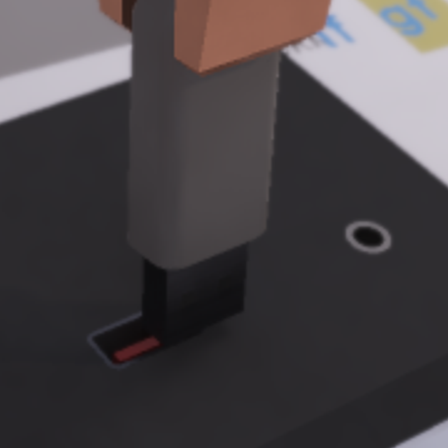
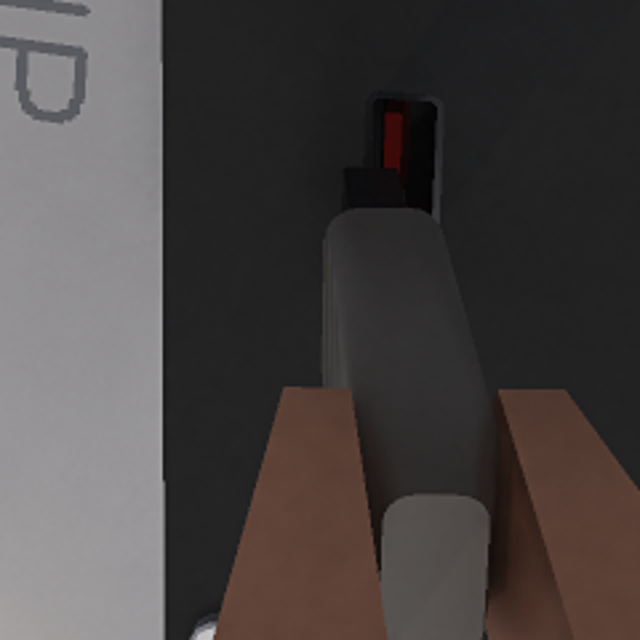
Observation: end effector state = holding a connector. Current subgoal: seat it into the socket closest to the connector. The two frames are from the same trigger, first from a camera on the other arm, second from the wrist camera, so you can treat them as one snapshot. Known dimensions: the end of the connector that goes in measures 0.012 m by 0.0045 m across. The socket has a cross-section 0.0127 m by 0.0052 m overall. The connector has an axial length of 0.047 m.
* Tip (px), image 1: (192, 320)
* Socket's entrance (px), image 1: (146, 333)
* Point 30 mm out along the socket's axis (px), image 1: (180, 139)
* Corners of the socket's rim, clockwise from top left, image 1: (90, 338), (175, 301), (201, 328), (115, 367)
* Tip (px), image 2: (368, 234)
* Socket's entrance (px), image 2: (402, 173)
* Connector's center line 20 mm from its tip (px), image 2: (390, 351)
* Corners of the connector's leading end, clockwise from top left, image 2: (342, 166), (398, 166), (393, 301), (338, 301)
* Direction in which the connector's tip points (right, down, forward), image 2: [0.01, -0.31, 0.95]
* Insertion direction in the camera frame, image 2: [0.19, -0.30, 0.94]
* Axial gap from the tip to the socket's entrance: 2.2 mm
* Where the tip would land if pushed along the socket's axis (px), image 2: (370, 223)
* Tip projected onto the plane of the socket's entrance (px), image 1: (190, 332)
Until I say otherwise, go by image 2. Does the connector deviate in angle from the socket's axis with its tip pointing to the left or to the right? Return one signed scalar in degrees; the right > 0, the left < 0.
-9.9
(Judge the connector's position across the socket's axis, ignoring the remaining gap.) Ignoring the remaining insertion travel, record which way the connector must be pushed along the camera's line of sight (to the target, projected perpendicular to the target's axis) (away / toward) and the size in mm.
Toward, 5.1 mm
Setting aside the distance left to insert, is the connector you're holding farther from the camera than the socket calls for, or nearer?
Farther
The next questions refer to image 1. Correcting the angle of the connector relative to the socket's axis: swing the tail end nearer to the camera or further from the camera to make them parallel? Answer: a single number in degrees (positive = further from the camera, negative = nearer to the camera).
-7.4
